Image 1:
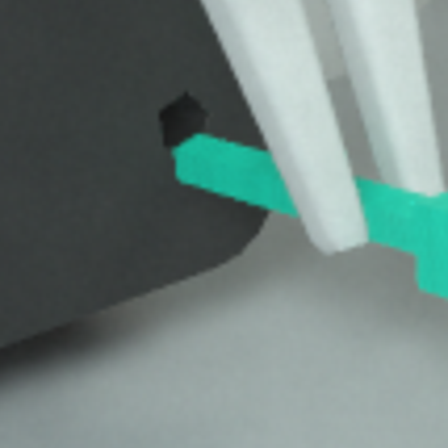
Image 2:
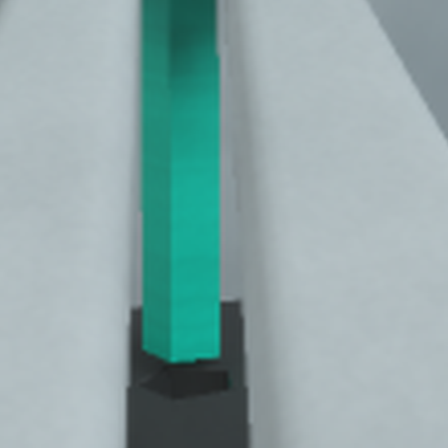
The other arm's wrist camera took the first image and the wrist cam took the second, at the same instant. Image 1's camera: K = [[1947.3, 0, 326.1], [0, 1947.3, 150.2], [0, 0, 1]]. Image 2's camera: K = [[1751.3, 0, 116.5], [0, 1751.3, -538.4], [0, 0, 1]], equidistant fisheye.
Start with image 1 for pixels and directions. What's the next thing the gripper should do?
Turn the grasped piece 3 degrees counterclockwise, as seen from its back end. Move the grasped piece 4.4 mm up in the image and 2.2 mm closer to the camera. Then guide it straight in.
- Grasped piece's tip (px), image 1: (194, 160)
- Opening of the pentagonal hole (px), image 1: (184, 123)
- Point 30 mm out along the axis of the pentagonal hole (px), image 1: (319, 155)
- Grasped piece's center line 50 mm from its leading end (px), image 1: (426, 228)
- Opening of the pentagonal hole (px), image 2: (187, 381)
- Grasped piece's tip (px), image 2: (184, 348)
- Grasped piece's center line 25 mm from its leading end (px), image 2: (183, 67)
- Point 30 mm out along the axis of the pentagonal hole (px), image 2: (174, 33)
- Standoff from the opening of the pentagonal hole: 1.2 mm
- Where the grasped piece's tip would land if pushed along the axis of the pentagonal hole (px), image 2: (185, 361)
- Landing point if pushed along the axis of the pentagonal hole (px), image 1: (189, 158)
